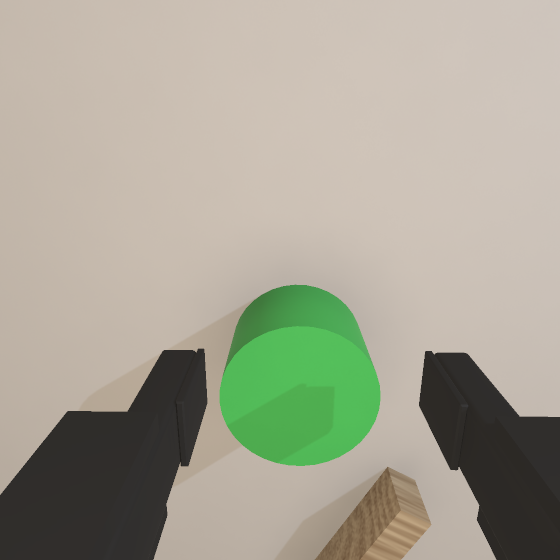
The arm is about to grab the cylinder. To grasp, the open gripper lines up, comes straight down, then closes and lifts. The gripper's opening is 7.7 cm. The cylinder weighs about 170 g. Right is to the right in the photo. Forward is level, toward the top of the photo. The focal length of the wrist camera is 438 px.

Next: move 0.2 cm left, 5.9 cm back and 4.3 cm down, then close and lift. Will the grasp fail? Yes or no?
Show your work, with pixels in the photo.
Open fingertips: (224, 436) and (379, 438)
Their height above the table: 3.3 cm
Way in: clear.
The fingers overlap it by 2.0 cm from their tips.
They meet a corner or a slope.
That's too steep for friction to hold.
Answer: Yes
